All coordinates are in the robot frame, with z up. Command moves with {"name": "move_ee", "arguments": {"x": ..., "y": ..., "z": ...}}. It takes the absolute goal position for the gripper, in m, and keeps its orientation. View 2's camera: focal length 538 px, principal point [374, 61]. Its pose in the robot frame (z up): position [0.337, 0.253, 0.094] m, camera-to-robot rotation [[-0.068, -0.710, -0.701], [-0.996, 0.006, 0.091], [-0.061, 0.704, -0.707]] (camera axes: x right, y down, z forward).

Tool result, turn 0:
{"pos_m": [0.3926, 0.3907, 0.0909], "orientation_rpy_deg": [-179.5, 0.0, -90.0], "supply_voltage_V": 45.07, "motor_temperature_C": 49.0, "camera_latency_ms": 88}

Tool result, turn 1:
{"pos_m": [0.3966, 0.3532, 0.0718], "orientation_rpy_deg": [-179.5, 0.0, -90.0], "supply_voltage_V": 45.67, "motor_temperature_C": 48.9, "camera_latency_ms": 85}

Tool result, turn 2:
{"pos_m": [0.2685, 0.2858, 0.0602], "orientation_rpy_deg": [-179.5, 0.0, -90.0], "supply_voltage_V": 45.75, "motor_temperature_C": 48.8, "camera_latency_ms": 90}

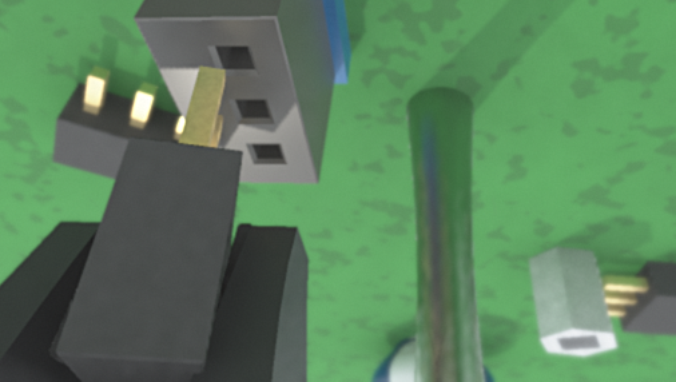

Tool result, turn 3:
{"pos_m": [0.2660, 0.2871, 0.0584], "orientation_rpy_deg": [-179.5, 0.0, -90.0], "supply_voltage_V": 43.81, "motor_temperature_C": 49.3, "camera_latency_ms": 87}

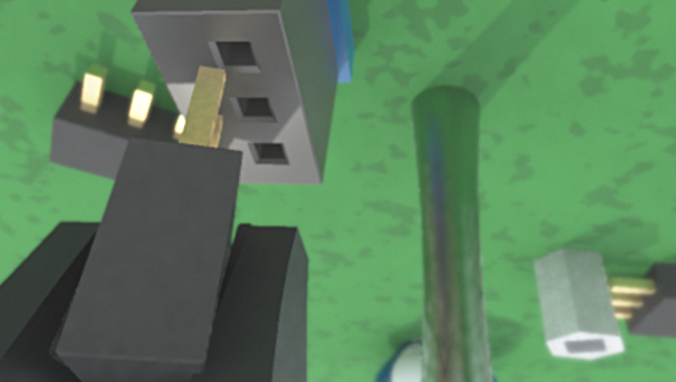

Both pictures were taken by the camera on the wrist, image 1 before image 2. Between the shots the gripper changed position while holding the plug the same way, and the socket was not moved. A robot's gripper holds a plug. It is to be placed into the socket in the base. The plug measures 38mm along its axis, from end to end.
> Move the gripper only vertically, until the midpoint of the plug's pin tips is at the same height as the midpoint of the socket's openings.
{"name": "move_ee", "arguments": {"x": 0.2660, "y": 0.2871, "z": 0.0571}}
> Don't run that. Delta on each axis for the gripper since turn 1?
[-0.1306, -0.0661, -0.0134]
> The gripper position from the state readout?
[0.2660, 0.2871, 0.0584]
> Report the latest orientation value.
[-179.5, 0.0, -90.0]
